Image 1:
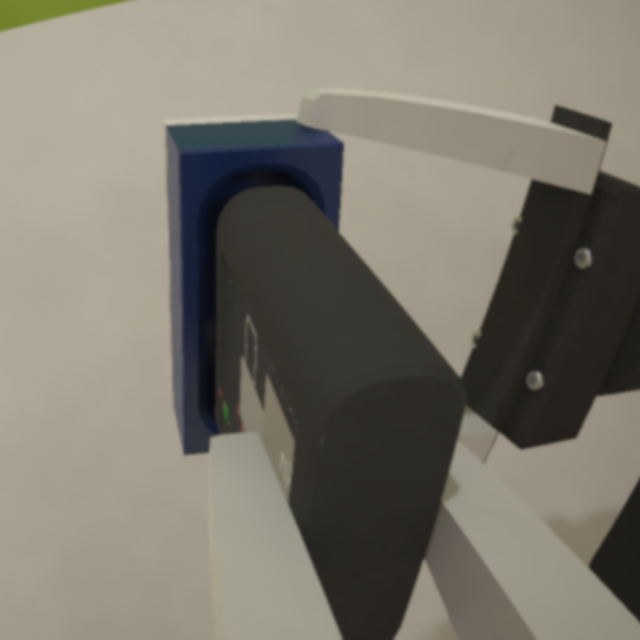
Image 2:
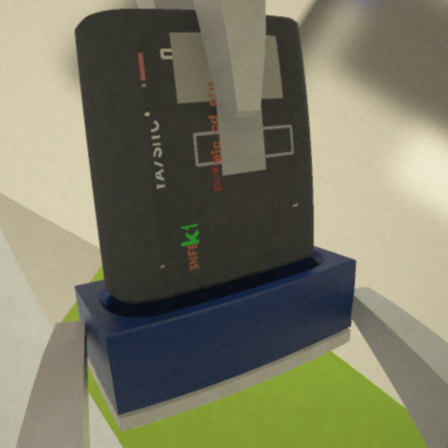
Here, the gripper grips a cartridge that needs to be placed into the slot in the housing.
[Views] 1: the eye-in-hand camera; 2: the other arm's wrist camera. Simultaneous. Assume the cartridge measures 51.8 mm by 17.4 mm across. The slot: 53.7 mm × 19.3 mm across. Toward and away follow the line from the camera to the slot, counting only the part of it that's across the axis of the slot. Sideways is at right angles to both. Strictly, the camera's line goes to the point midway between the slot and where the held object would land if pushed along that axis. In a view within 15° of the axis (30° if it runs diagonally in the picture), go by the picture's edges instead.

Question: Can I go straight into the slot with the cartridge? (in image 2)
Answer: Yes. It's lined up and straight, so guide it straight in.

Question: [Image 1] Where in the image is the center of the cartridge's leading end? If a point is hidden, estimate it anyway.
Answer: (263, 322)

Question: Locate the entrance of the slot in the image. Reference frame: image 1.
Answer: (259, 316)

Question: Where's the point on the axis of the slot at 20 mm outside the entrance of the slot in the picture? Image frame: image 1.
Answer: (288, 377)

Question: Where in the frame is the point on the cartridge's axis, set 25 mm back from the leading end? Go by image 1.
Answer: (300, 403)

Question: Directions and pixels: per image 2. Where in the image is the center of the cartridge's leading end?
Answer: (217, 269)

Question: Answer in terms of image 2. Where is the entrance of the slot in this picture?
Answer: (219, 274)

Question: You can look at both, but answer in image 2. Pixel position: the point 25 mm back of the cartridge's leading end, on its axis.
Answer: (210, 160)

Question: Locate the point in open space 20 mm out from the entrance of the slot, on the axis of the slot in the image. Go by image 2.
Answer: (214, 189)

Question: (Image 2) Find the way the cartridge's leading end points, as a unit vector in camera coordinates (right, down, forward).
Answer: [0.11, 0.98, 0.18]

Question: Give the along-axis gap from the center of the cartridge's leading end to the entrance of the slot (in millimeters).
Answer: 1

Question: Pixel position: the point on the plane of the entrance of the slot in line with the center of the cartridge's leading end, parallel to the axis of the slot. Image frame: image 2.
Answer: (217, 275)

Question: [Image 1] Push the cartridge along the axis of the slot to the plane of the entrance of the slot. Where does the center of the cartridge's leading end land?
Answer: (261, 318)

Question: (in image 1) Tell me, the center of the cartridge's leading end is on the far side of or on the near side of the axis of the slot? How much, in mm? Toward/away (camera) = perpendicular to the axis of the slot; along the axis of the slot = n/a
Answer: 1 mm to the far side
